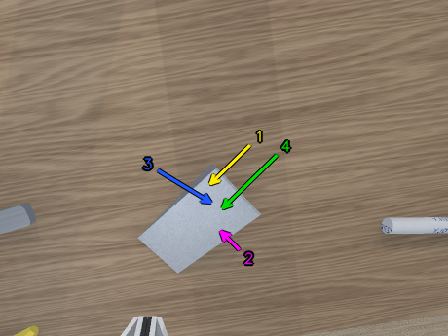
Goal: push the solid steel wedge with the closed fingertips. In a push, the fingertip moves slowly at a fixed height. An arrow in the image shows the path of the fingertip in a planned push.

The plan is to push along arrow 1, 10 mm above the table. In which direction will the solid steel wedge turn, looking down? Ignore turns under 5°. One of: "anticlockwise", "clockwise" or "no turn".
anticlockwise
